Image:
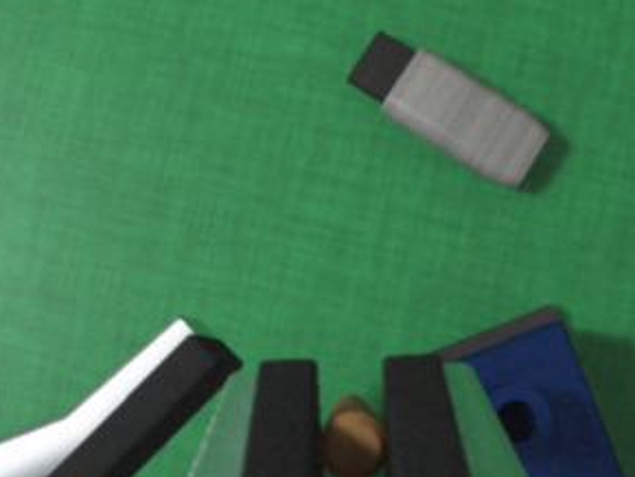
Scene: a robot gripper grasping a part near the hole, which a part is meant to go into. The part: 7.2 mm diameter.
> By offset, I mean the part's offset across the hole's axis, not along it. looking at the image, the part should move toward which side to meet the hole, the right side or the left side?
the right side

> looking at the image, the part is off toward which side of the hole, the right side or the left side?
the left side

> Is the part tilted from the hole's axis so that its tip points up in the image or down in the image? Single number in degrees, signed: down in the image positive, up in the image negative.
0

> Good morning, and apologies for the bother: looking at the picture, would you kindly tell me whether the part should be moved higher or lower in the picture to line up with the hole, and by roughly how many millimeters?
Lower, by 2 mm

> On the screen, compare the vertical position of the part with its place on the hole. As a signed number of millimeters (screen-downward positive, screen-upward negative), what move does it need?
+2 mm

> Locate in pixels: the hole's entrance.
[515, 421]

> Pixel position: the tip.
[351, 414]

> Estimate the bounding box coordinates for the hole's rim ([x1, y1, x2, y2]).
[494, 400, 536, 443]

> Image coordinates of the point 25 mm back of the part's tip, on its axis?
[352, 422]

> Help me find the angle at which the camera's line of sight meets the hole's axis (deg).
10

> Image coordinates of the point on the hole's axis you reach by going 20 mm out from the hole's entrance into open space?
[536, 428]

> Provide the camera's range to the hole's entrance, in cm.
18.2 cm

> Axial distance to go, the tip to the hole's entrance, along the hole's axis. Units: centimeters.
Hard to tell from nearly end-on: probably 0 to 1.1 cm. A look from the side would settle it.

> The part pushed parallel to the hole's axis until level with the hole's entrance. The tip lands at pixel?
[351, 414]

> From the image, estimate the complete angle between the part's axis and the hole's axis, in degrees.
0
